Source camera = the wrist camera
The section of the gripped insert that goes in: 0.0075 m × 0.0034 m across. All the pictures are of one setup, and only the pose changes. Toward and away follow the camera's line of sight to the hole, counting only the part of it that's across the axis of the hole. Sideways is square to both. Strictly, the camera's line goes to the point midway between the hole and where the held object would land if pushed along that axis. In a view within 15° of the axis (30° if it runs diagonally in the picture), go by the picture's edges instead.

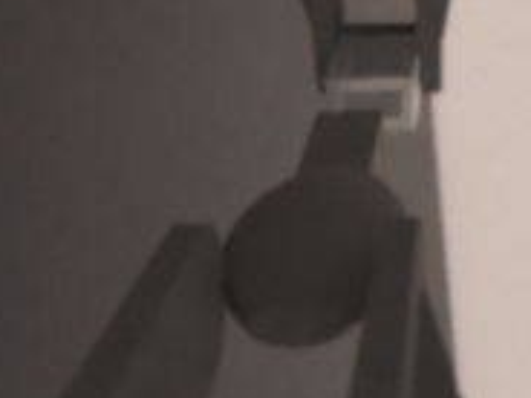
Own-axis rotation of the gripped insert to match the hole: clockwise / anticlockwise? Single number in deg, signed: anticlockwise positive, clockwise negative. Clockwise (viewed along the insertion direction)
-1

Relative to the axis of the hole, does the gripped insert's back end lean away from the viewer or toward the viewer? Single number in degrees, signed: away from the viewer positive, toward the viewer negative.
0

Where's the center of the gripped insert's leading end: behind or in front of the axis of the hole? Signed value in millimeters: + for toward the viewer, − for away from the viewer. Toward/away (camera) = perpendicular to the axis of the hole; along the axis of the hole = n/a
2.9

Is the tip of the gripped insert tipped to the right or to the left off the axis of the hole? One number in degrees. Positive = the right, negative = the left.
0

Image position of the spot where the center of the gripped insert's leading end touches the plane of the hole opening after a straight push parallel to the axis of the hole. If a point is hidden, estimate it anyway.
(363, 80)

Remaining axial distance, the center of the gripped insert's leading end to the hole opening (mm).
14.5 mm

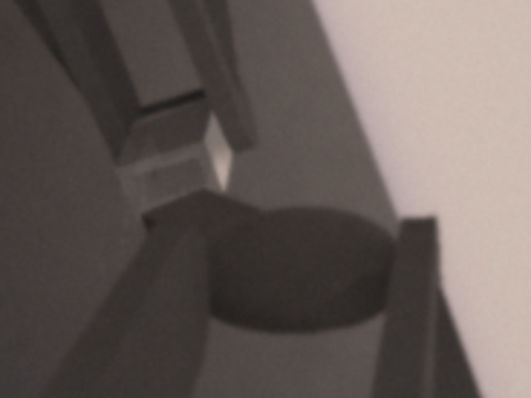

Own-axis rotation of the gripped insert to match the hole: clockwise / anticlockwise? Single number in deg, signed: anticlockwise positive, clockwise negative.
2

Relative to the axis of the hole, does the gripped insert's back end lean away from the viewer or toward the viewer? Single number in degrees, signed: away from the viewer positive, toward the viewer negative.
-19

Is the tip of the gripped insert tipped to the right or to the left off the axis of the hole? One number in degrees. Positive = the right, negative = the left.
-21

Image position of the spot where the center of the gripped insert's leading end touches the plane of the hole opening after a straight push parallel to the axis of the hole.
(181, 182)

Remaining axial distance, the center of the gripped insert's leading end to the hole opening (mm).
9.6 mm

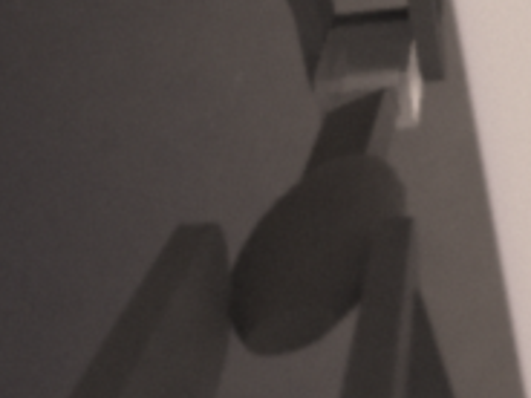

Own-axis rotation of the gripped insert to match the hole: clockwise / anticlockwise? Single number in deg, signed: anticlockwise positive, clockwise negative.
-18

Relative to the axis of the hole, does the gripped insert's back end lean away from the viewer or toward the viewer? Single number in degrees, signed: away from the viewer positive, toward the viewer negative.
1

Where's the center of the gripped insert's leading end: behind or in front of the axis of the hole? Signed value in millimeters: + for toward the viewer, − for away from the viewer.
0.0

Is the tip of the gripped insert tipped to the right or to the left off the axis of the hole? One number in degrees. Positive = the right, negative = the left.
2

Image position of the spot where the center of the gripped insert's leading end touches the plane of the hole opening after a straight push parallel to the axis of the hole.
(364, 104)

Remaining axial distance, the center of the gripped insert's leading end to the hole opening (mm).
1.3 mm

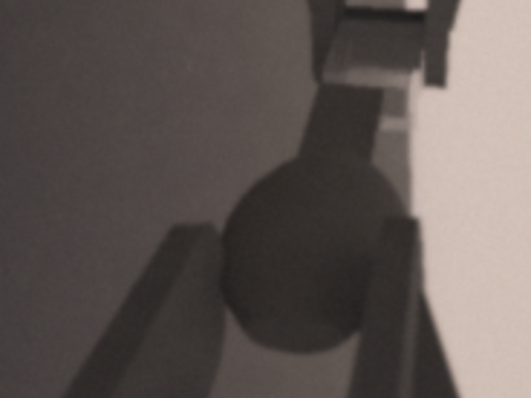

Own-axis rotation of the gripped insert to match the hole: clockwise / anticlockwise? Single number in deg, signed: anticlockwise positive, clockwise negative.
3

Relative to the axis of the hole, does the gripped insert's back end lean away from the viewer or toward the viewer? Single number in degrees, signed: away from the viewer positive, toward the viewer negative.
3

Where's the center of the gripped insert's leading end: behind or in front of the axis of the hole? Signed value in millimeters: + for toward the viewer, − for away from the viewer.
0.2

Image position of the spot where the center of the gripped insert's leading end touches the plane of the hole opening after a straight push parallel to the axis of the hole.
(352, 95)

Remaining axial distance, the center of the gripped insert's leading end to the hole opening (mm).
0.2 mm

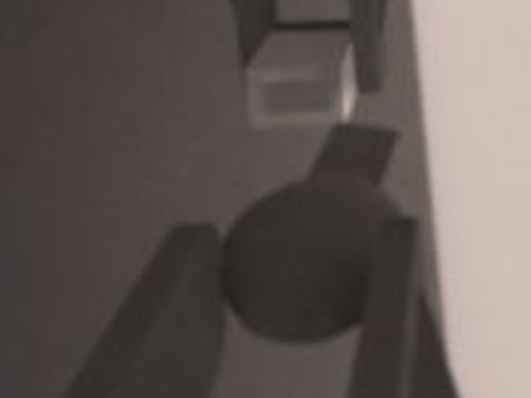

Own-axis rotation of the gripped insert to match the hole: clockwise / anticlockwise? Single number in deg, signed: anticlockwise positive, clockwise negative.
9

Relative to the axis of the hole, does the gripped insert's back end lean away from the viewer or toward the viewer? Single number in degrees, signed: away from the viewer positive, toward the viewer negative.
2

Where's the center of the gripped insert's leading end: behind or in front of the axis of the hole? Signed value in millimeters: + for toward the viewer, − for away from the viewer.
-1.3

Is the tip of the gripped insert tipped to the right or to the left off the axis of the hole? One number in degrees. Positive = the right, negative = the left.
2

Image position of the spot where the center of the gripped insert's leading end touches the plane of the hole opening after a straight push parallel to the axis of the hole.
(367, 136)

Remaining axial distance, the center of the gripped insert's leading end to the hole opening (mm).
0.3 mm

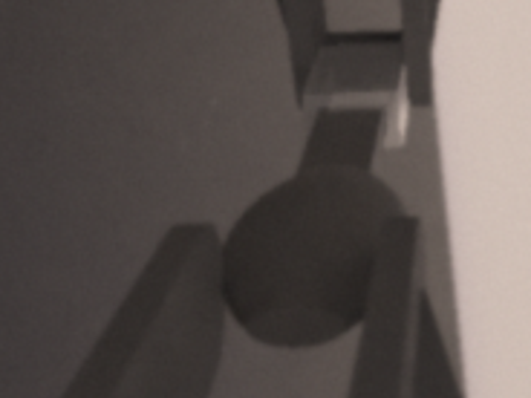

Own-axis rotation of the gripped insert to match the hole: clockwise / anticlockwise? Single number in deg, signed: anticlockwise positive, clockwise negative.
0

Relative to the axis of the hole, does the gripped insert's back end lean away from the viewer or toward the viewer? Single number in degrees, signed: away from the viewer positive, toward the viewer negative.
0

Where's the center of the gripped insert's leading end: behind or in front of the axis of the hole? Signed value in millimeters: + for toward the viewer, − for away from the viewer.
0.0

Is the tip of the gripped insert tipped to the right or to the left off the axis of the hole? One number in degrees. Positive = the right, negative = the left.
0

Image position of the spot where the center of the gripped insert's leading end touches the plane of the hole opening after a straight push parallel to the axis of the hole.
(352, 121)

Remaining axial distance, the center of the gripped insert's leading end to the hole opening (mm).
0.2 mm

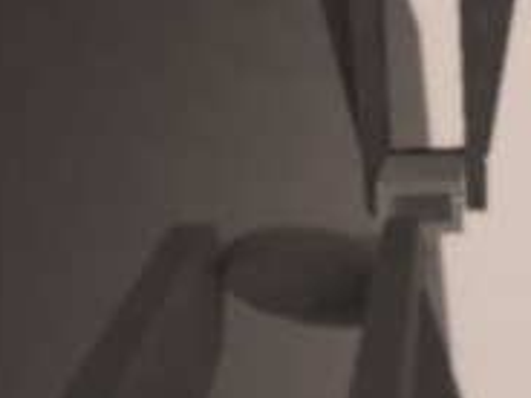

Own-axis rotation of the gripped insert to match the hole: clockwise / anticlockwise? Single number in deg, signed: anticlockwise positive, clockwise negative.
17

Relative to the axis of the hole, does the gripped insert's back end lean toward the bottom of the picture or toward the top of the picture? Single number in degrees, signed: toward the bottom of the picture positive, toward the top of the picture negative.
-12

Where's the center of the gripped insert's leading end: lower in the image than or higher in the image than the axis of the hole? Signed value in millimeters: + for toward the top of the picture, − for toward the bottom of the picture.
-1.5

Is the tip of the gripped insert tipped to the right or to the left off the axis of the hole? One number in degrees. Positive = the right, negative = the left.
9

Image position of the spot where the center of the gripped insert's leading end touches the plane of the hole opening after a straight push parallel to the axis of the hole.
(413, 220)

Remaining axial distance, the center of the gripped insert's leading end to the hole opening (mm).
Hard to tell when looking along the axis: probably 5 to 24 mm. A side view would settle it.
